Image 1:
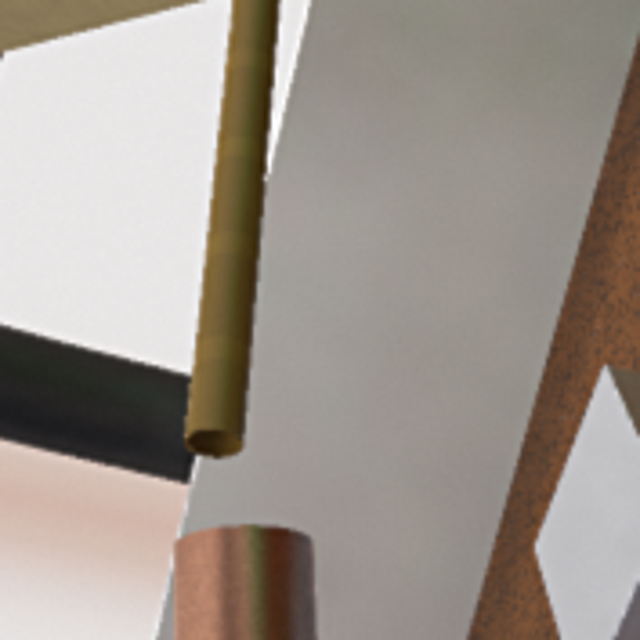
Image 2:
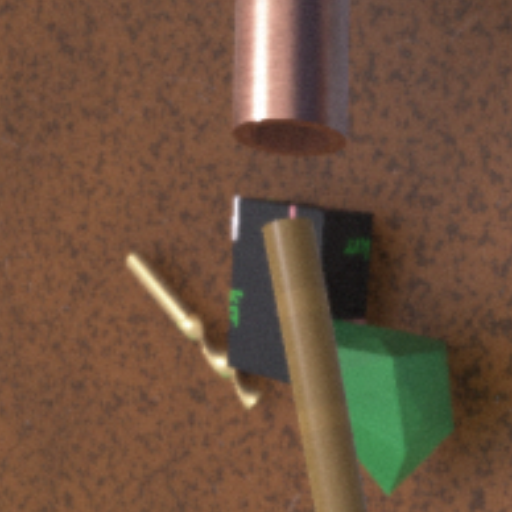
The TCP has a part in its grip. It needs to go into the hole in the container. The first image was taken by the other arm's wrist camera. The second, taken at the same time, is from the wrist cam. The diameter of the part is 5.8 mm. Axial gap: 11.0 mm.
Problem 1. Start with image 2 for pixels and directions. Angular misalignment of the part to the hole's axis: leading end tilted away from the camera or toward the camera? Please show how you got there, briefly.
If it were straight, the part would be seen about 76° from end-on
It's seen about 74° from end-on
Its tail end leans 76 - 74 = 2° toward the camera, so its leading end points away from the camera
Answer: Away

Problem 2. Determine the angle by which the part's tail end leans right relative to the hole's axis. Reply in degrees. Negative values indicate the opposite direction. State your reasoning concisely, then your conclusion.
Leading end at (288, 225)
30 mm back along its center line: (336, 483)
If it were straight, that would be at (281, 488)
The difference has a component of 54.5 px right
At about 8.85 px/mm, that's 54.5 / 8.85 = 6.2 mm
Its tail end leans asin(6.2 / 30) = 12° that way, so its leading end points left
Answer: 12

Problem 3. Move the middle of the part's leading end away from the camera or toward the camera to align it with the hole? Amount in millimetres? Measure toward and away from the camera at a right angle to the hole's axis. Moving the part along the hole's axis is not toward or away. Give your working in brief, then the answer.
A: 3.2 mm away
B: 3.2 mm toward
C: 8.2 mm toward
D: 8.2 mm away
Image 2: leading end at (288, 225), hole at (290, 138)
Image 1: leading end at (214, 443), hole at (243, 545)
Let g be the gap along the axis, d the offset away from image 2's camera, and s the offset to the right in image 2
s ≈ 0.0 mm
In image 2 it looks 9.5 mm out along the axis: 0.95 g + 0.31 d = 9.5
In image 1 it looks -2.6 mm across the axis (right is positive): 0.81 d + 0.59 s = -2.6
Solving: g = 11.0 mm, d = -3.2 mm
Answer: A
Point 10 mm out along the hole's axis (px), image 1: (241, 445)
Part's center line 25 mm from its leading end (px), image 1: (233, 241)
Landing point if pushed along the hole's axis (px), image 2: (290, 129)
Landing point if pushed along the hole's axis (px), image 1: (215, 552)
